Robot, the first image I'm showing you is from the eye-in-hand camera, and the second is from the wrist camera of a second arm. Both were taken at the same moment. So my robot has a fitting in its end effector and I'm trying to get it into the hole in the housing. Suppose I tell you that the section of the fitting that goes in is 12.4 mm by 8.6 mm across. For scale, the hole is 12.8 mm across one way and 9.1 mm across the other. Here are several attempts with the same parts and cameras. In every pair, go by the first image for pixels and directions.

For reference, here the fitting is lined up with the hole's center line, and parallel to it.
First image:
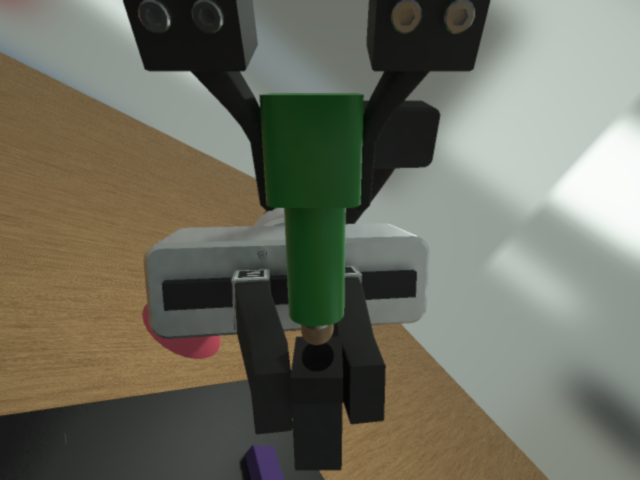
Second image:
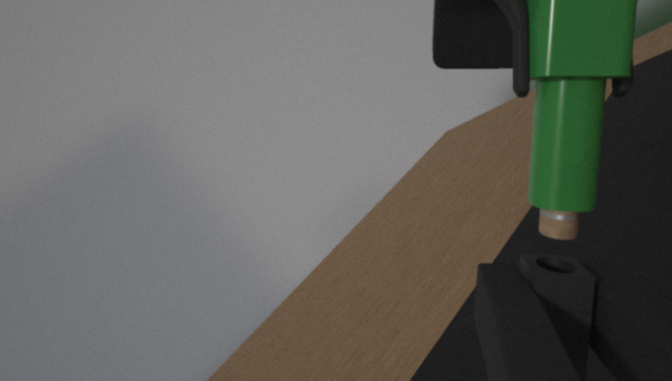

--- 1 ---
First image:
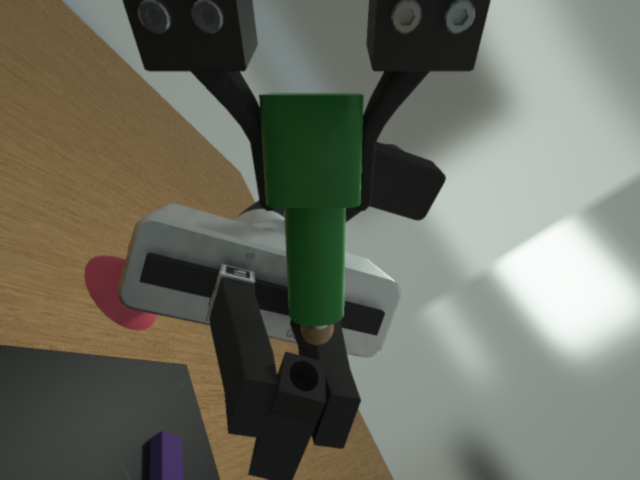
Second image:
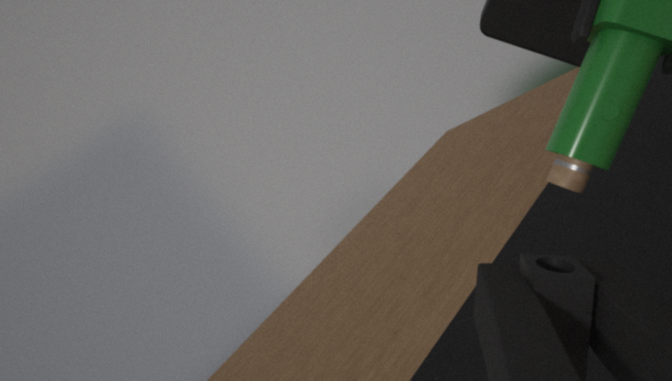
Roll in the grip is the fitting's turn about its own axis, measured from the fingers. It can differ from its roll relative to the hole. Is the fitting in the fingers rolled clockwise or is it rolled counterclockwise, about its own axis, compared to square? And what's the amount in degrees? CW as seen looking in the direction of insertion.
0.3° clockwise
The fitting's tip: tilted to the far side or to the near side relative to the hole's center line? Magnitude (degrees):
5.2° to the far side
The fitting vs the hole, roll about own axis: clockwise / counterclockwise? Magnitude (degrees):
0.3° clockwise
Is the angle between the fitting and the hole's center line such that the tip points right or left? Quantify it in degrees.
18.1° right
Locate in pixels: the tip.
(317, 331)
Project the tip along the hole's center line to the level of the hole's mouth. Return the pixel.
(296, 385)
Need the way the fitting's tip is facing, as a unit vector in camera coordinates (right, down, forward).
[0.00, 0.93, 0.38]
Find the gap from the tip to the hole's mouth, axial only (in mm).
19

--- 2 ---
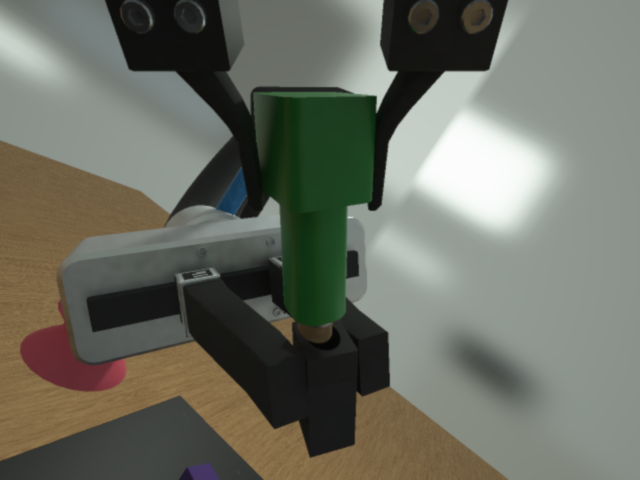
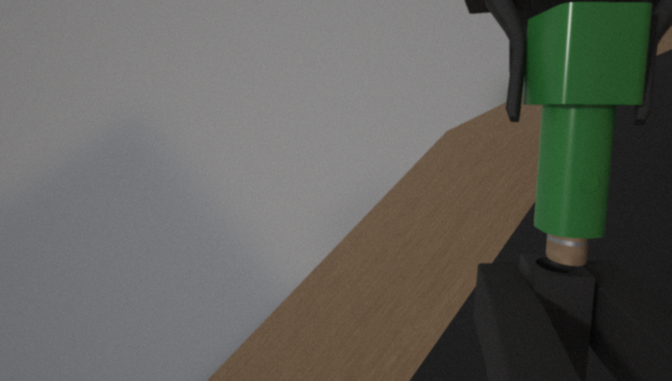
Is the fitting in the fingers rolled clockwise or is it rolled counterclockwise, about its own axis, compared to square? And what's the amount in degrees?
26.5° counterclockwise
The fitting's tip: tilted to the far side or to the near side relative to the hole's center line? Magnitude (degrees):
0.7° to the far side
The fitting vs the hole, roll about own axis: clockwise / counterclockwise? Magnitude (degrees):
8.5° counterclockwise
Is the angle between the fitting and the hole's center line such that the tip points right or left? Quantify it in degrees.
0.2° left
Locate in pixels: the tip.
(314, 329)
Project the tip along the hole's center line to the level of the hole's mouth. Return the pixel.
(314, 335)
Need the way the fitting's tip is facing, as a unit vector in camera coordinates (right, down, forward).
[-0.01, 0.92, 0.40]
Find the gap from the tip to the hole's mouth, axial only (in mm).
2

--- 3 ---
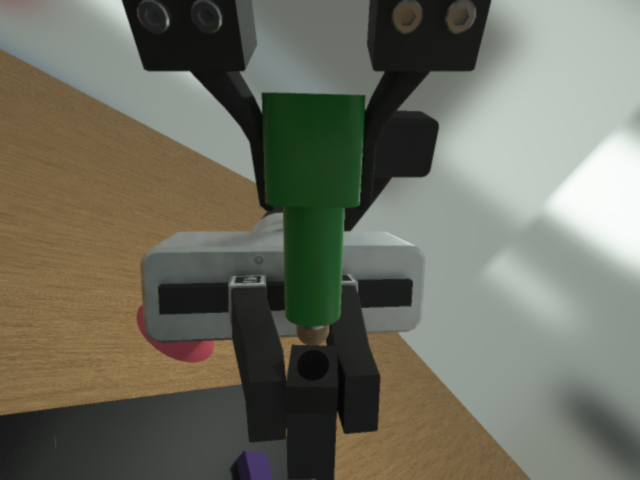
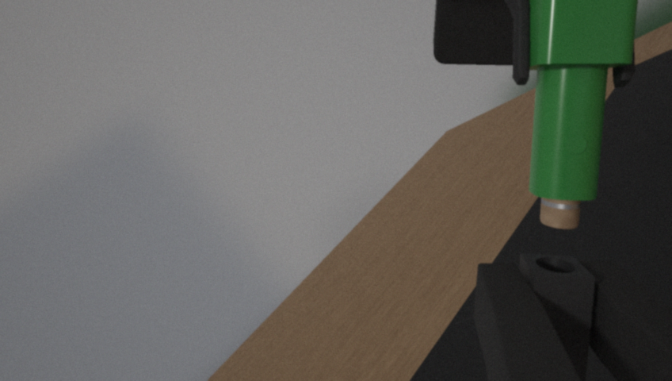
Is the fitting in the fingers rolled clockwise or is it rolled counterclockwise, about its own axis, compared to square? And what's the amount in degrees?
0.0°
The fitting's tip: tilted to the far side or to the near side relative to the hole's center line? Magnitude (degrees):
0.1° to the near side
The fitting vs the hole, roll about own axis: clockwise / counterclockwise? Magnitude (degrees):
0.0°
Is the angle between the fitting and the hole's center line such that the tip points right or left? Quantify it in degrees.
0.1° left
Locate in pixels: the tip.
(312, 332)
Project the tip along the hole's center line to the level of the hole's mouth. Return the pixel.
(312, 364)
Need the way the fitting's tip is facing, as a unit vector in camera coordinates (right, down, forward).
[-0.03, 0.93, 0.36]
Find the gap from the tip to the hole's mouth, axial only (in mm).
11

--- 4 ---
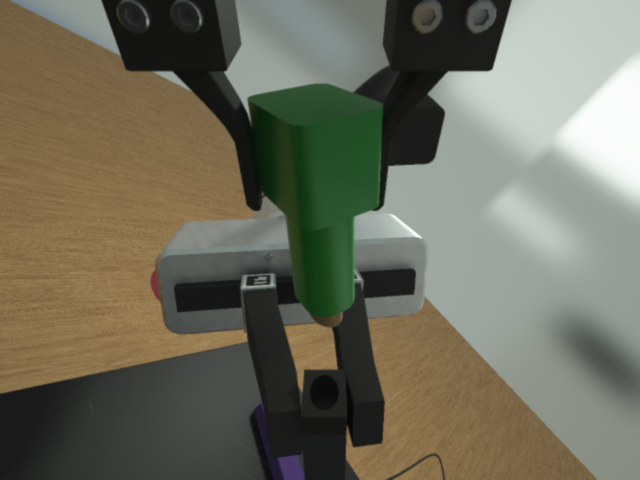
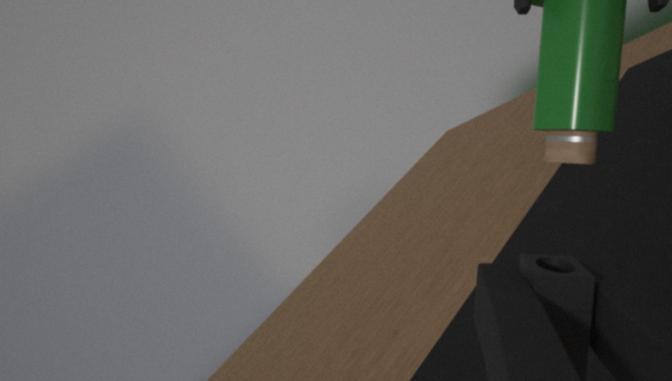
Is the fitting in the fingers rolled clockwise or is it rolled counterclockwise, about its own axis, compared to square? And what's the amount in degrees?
31.9° counterclockwise
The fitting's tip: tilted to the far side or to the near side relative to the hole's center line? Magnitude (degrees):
5.1° to the far side
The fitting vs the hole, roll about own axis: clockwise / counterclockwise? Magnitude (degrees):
31.8° counterclockwise
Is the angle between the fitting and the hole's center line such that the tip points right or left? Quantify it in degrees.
2.1° right
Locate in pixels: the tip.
(325, 313)
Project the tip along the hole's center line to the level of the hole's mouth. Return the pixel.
(325, 376)
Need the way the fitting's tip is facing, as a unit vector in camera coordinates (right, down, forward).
[0.04, 0.81, 0.58]
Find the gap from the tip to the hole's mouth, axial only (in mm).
27

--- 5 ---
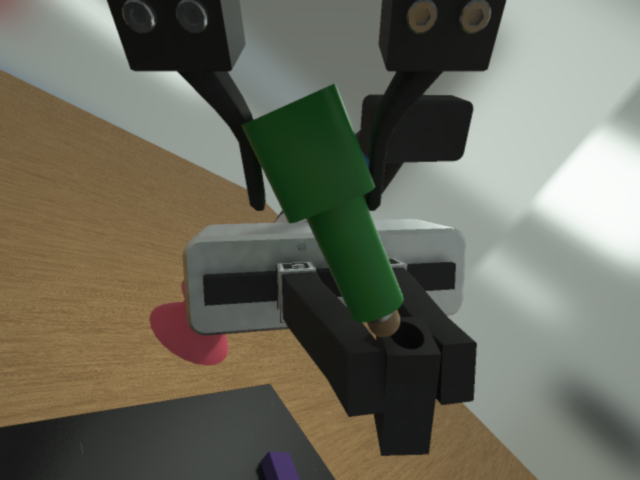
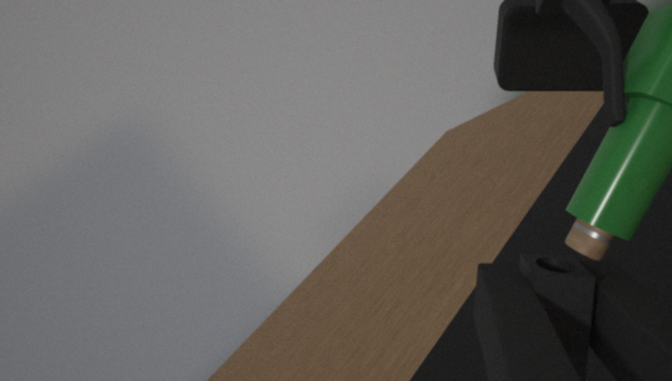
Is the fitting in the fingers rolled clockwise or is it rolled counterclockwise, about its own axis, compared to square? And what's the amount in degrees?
2.3° counterclockwise
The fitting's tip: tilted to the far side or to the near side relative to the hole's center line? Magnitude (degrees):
5.8° to the far side
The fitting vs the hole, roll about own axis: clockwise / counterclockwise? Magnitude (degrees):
0.2° counterclockwise
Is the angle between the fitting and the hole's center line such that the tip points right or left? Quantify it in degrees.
21.8° right
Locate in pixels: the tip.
(384, 323)
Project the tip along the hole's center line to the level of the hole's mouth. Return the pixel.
(384, 335)
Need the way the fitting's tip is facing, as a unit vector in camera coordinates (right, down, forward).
[0.38, 0.86, 0.34]
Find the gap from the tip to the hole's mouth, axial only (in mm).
4
